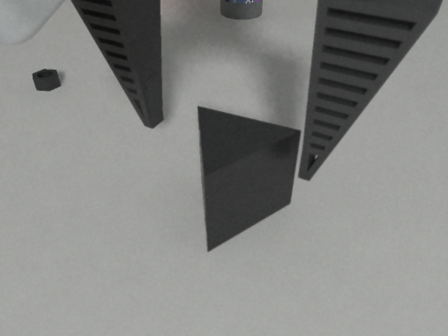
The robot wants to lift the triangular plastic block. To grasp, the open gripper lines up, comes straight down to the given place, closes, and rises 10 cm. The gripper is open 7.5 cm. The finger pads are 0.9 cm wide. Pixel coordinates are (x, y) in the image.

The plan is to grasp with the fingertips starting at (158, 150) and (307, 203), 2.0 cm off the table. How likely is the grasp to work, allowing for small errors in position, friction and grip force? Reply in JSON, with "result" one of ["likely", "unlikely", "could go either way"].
{"result": "could go either way"}
